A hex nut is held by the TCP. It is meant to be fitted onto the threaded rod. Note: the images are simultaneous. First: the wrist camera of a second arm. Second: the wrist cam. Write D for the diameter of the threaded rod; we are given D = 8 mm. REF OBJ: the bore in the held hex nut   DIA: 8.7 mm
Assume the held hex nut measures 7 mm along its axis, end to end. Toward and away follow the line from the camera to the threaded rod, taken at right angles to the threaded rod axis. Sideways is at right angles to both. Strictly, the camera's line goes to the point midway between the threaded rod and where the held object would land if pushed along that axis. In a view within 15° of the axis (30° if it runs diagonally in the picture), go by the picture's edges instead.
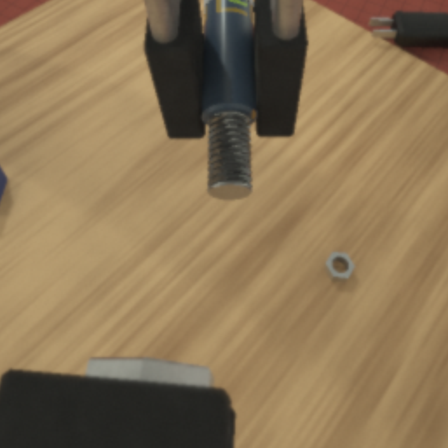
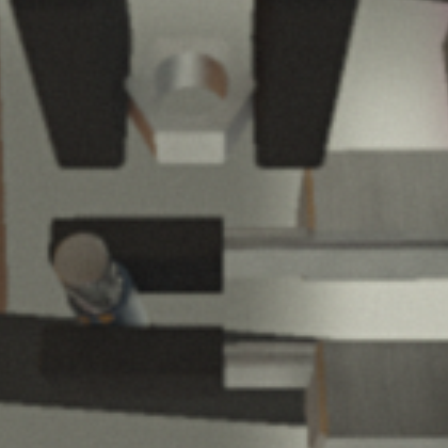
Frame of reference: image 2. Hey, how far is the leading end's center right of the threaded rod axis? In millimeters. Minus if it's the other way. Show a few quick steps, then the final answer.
Leading end at (191, 116), threaded rod at (80, 259)
Gap along the axis ≈ 26.5 mm
Pushed straight on, it lands at (207, 204)
Its miss has a component of 138.0 px right
Scale that way ≈ 7.05 px/mm
Offset = 138.0 / 7.05 = 19.6 mm
=> 19.6

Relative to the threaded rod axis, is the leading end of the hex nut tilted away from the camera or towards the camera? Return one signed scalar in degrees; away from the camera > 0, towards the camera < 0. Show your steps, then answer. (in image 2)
Leading end at (191, 116)
10 mm back along its center line: (189, 66)
If it were straight, that would be at (183, 72)
The difference has a component of 3.9 px away from the camera
At about 7.96 px/mm, that's 3.9 / 7.96 = 0.5 mm
Its back end leans asin(0.5 / 10) = 3° that way, so its leading end points towards the camera
=> -3

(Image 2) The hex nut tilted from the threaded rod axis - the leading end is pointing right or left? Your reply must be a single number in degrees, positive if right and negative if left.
-5

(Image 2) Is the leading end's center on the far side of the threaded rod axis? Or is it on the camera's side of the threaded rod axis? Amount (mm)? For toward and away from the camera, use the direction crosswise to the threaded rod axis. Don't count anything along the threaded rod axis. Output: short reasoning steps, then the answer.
Image 2: leading end at (191, 116), threaded rod at (80, 259)
Image 1: leading end at (154, 366), threaded rod at (229, 192)
Let g be the gap along the axis, d the offset away from image 2's camera, and s the offset to the right in image 2
s ≈ 19.6 mm
In image 2 it looks 7.5 mm out along the axis: 0.39 g + 0.9 d - 0.18 s = 7.5
In image 1 it looks 18.6 mm out along the axis: 0.94 g + 0.13 d - 0.33 s = 18.6
Solving: g = 26.6 mm, d = 0.7 mm
=> Far side, 0.7 mm
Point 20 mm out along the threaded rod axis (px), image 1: (230, 322)
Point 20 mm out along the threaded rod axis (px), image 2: (47, 204)
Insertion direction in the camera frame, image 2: [0.09, 0.46, 0.88]
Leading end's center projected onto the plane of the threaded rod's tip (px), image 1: (169, 147)
